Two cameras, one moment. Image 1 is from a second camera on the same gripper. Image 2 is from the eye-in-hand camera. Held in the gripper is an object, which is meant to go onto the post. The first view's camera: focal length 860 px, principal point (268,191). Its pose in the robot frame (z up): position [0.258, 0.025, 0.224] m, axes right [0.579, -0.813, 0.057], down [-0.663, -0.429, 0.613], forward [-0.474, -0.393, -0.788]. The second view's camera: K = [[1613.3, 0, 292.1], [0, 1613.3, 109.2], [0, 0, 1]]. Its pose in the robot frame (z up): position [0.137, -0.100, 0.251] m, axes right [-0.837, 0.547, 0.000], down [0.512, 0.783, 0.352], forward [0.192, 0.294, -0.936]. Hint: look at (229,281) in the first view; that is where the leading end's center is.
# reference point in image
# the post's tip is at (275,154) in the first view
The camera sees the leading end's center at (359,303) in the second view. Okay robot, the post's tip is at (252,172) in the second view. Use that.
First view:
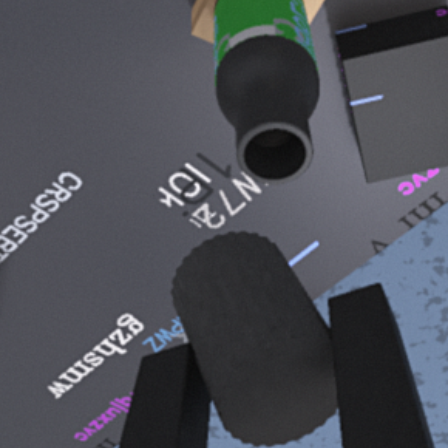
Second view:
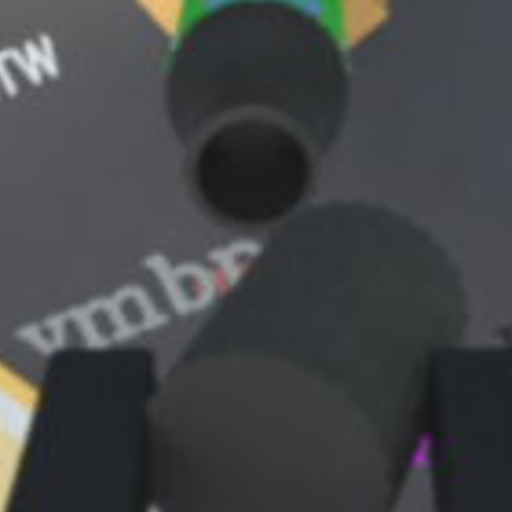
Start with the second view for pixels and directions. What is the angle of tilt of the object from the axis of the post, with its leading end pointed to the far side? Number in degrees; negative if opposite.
0
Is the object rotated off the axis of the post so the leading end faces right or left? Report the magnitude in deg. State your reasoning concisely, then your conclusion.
Leading end at (359,303)
20 mm back along its center line: (297,408)
If it were straight, that would be at (368,412)
The difference has a component of 70.3 px left
At about 11.81 px/mm, that's 70.3 / 11.81 = 6.0 mm
Its rear end leans asin(6.0 / 20) = 17° that way, so its leading end points right
Answer: Right, 17°
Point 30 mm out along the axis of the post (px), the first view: (285,252)
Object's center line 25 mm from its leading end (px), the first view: (276,373)
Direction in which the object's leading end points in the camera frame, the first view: [-0.33, -0.48, 0.81]
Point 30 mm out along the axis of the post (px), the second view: (245,291)
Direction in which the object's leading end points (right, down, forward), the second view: [0.30, -0.34, 0.89]
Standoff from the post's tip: 32.7 mm
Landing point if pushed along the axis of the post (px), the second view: (348,171)
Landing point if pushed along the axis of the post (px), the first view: (226,172)
